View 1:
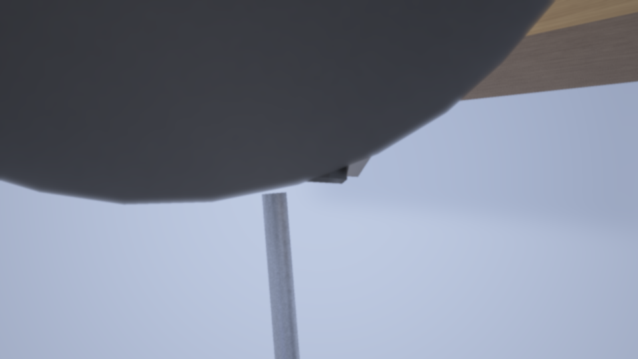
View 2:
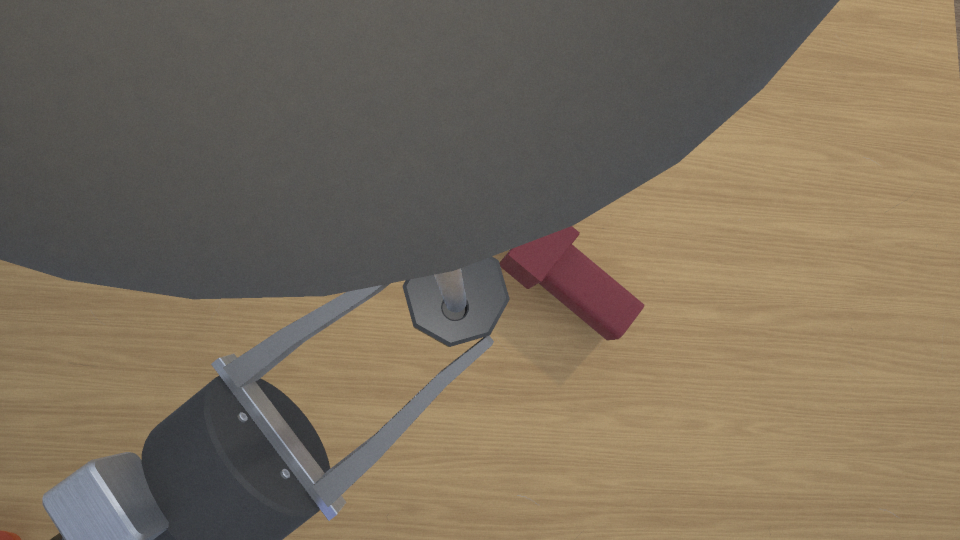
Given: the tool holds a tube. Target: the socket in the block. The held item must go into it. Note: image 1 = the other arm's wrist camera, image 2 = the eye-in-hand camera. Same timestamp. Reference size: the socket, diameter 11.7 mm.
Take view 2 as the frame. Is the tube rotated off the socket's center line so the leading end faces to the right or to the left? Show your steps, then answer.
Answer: Leading end at [456, 301]
50 mm back along its center line: [449, 277]
If it were straight, that would be at [462, 290]
The difference has a component of 13.6 px to the left
At about 2.67 px/mm, that's 13.6 / 2.67 = 5.1 mm
Its back end leans asin(5.1 / 50) = 6° that way, so its leading end points to the right
Answer: right

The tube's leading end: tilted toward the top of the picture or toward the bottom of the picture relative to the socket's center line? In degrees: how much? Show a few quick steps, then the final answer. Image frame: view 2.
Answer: Leading end at [456, 301]
50 mm back along its center line: [449, 277]
If it were straight, that would be at [462, 290]
The difference has a component of 12.8 px toward the top of the picture
At about 2.65 px/mm, that's 12.8 / 2.65 = 4.8 mm
Its back end leans asin(4.8 / 50) = 6° that way, so its leading end points toward the bottom of the picture
Answer: down, 6°

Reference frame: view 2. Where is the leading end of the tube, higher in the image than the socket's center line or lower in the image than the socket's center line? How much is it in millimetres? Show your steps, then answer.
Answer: Leading end at [456, 301], socket at [455, 307]
Gap along the axis ≈ 5.3 mm
Pushed straight in, it lands at [455, 302]
Its miss has a component of 4.4 px toward the top of the picture
Scale that way ≈ 2.13 px/mm
Offset = 4.4 / 2.13 = 2.1 mm
Answer: higher, 2.1 mm
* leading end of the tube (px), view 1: [274, 193]
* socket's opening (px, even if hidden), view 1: [270, 179]
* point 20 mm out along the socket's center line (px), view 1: [267, 229]
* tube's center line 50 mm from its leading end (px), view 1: [284, 318]
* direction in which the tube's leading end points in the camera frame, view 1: [-0.08, -1.00, 0.03]
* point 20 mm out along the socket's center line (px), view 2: [457, 303]
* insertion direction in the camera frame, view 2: [-0.09, 0.14, 0.99]
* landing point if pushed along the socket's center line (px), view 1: [274, 179]

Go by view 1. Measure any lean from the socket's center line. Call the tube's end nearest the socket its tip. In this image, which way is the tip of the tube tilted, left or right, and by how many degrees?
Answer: Left, 8 degrees

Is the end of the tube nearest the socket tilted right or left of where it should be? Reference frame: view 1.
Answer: left
